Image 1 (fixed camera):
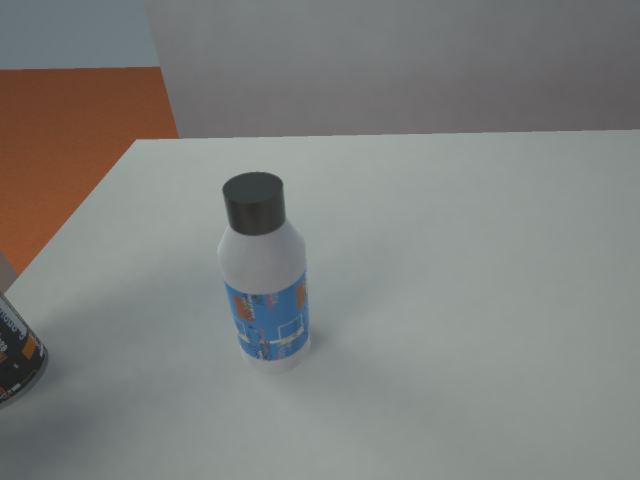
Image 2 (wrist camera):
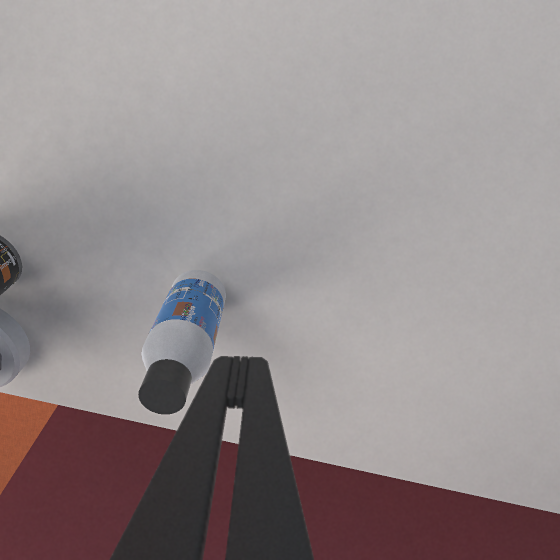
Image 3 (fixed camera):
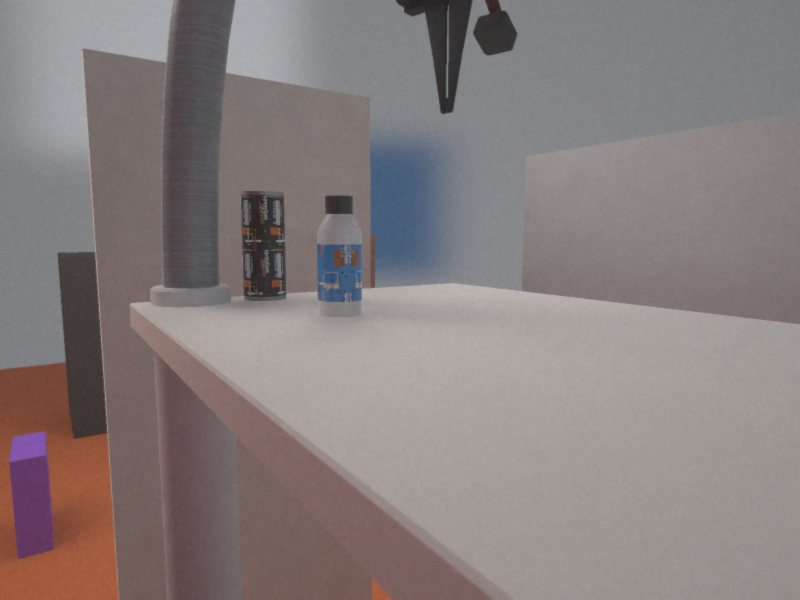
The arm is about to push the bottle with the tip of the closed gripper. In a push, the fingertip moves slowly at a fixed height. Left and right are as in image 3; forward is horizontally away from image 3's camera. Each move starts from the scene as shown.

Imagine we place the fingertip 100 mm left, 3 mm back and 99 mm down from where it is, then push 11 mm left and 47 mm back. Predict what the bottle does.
It starts to tip over.

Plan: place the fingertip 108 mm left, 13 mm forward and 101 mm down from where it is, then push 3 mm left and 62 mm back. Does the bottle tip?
Yes.

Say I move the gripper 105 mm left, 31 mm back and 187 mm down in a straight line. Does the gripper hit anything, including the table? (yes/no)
yes
